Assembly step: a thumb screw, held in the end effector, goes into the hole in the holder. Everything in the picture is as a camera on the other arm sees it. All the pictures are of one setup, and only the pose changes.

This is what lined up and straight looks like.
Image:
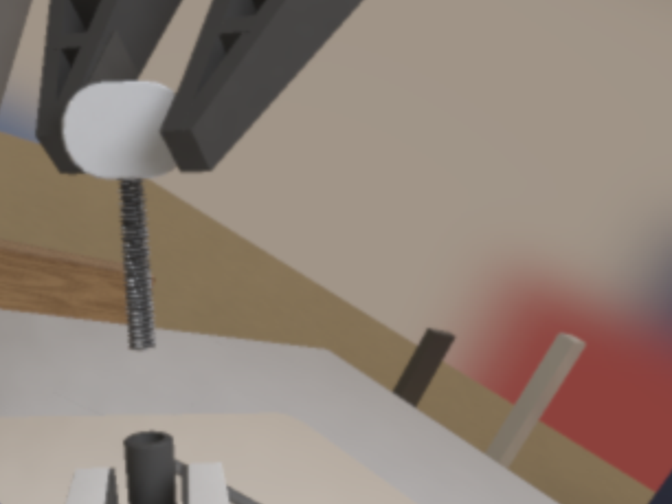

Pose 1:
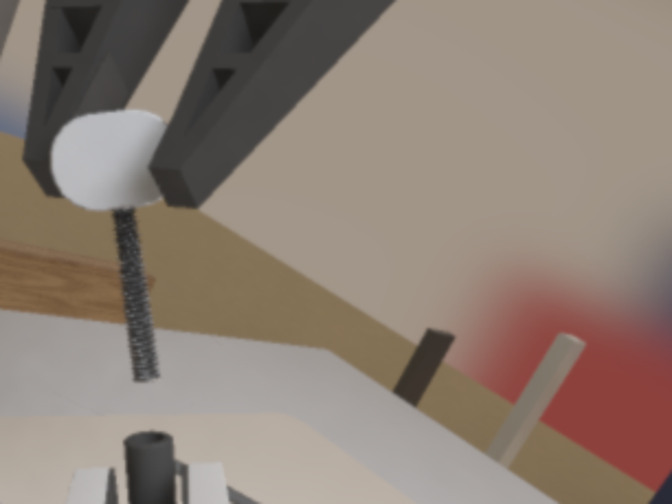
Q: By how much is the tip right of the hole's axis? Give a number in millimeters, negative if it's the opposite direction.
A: +0.5
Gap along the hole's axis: 11.9 mm

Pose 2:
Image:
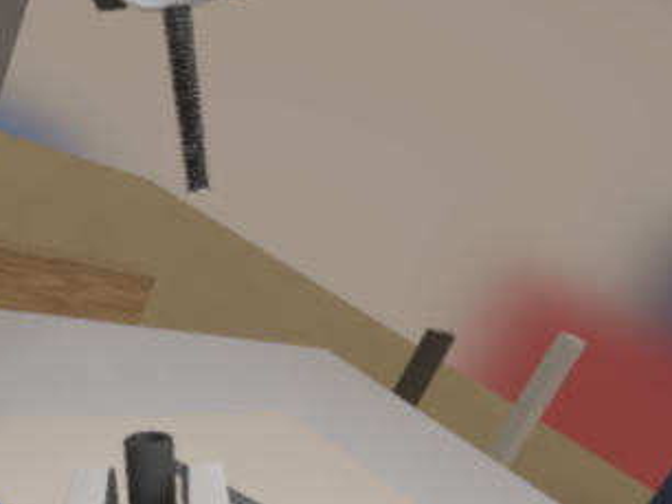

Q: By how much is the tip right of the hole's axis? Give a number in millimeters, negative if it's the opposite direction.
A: +11.0
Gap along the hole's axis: 41.3 mm

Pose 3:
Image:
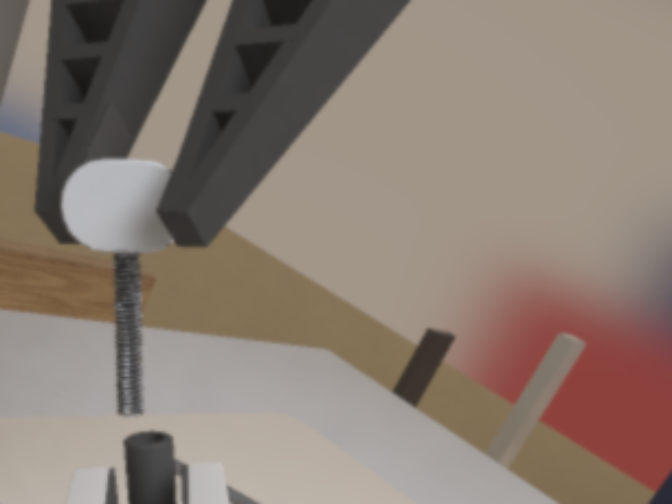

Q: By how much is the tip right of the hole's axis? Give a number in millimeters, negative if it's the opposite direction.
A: -2.8
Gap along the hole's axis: 4.9 mm

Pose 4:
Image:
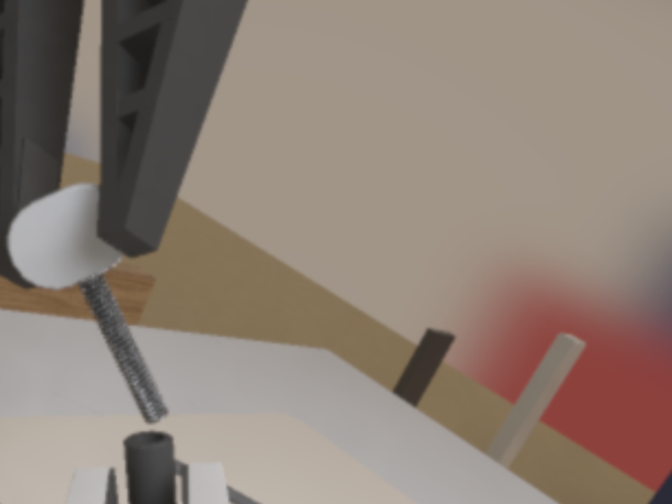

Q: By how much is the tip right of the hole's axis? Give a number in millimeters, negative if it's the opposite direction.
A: +1.8
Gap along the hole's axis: 2.7 mm

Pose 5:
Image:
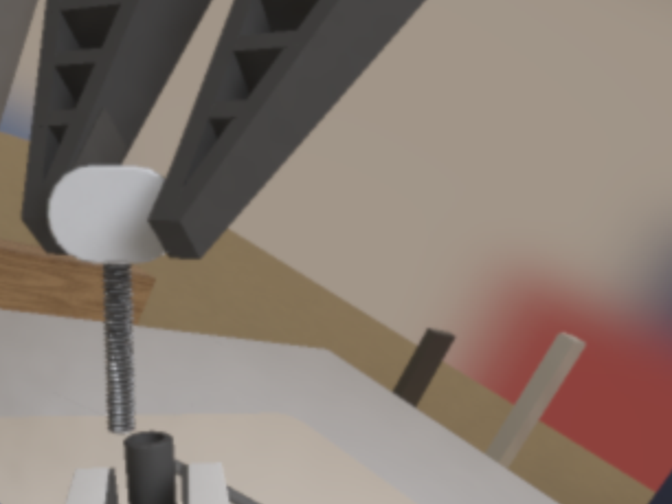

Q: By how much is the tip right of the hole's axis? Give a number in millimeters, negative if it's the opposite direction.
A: -4.5
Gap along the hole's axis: 4.1 mm

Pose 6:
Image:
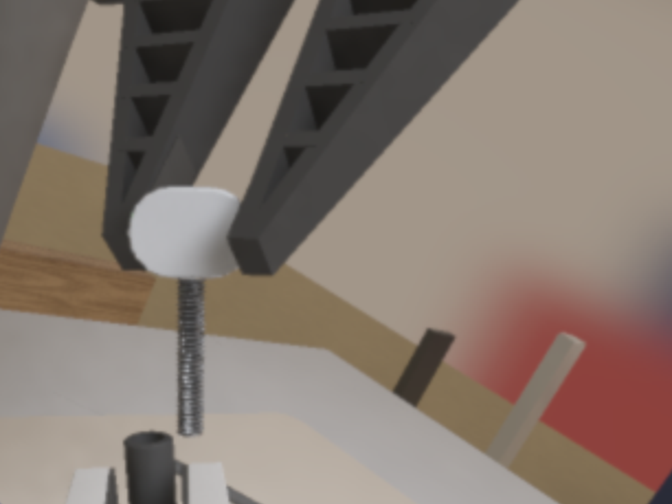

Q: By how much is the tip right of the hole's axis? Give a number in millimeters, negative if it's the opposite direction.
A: +7.5
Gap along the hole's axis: 0.3 mm

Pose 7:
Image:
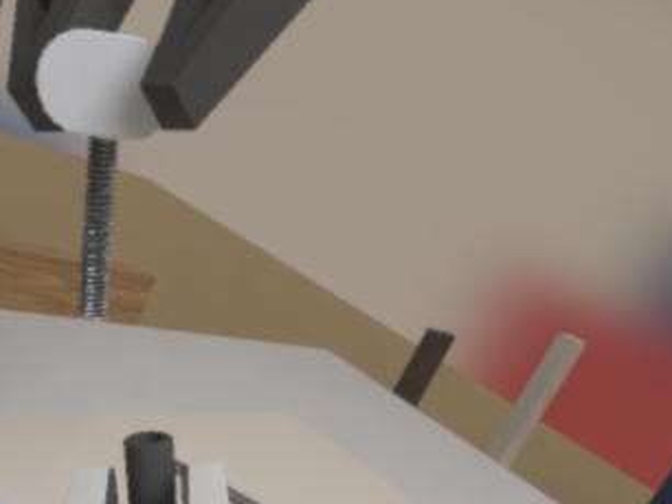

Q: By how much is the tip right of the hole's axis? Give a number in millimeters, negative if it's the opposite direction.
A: -8.0
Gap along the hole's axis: 23.0 mm
